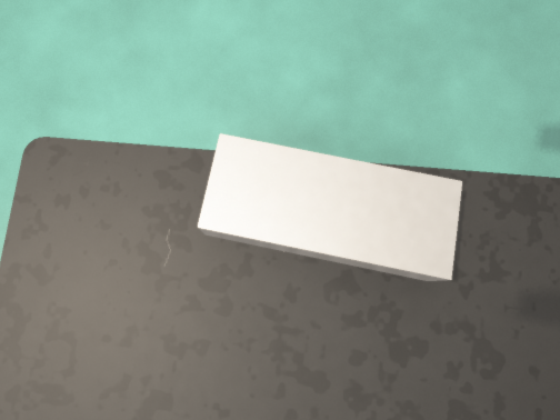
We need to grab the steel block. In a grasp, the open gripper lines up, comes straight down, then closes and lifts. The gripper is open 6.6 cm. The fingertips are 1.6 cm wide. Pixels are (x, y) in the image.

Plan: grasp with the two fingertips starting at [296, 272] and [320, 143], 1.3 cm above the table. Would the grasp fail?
No
